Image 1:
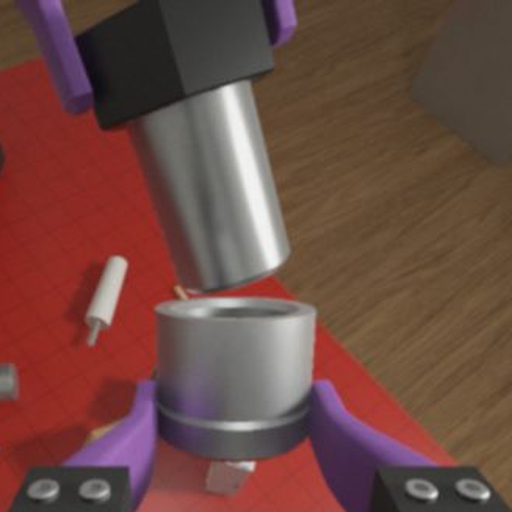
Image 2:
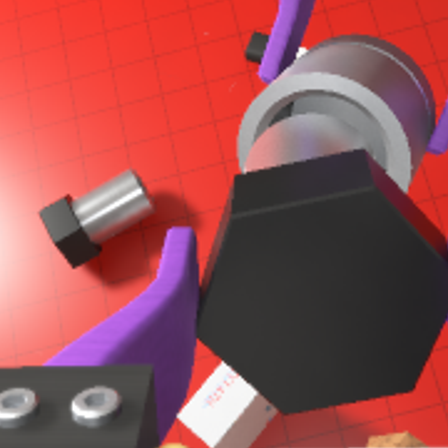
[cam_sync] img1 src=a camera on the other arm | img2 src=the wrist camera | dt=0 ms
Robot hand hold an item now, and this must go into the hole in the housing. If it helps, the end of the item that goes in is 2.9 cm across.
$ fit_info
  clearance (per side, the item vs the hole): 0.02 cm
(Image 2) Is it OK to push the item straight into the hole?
No. Swing the item's rear end 19° left and 3° down in the image, pivoting on its leading end. Then guide it straight in.
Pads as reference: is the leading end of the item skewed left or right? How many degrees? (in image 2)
0°
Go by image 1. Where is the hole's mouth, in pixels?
(234, 307)
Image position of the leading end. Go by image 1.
(235, 274)
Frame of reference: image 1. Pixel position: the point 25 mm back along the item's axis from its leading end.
(206, 173)
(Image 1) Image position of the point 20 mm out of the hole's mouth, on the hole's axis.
(236, 226)
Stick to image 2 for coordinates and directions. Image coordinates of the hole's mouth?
(321, 160)
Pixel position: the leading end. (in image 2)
(310, 174)
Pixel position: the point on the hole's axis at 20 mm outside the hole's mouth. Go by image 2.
(294, 197)
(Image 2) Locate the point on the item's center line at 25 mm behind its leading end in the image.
(316, 222)
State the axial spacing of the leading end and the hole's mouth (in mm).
8.4
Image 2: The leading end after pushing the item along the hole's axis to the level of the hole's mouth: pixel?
(321, 160)
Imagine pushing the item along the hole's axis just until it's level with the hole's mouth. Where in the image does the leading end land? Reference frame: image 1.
(234, 307)
